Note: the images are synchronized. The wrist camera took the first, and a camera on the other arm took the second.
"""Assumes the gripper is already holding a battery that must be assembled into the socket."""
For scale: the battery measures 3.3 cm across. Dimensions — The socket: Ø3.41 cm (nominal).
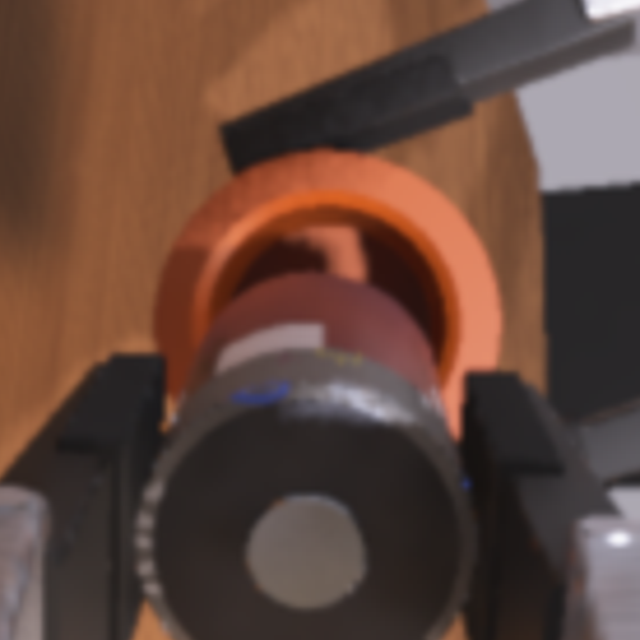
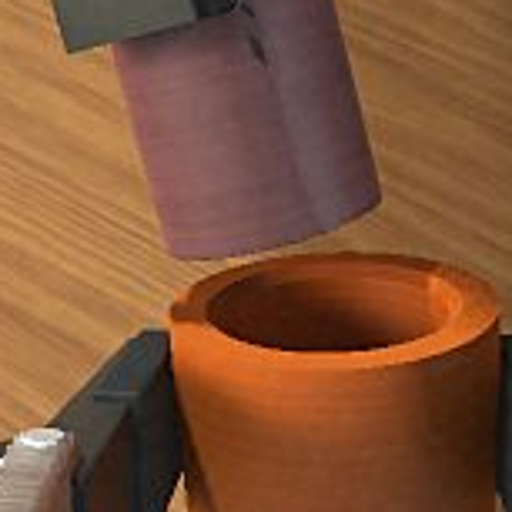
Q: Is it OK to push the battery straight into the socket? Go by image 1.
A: Not yet. Tilt the battery's rear end 12.5° up in the image, pivoting on its tip. Move the battery 1.6 mm right and 9.4 mm up in the image. Then slide it straight in.
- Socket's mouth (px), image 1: (326, 324)
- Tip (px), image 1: (313, 394)
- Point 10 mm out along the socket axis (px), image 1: (325, 323)
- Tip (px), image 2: (274, 224)
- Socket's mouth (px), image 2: (334, 302)
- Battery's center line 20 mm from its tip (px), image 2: (240, 94)
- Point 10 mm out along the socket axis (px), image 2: (331, 237)
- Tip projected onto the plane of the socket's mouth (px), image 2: (278, 294)
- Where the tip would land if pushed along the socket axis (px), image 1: (315, 391)
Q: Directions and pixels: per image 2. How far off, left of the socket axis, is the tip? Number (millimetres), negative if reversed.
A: 8.2
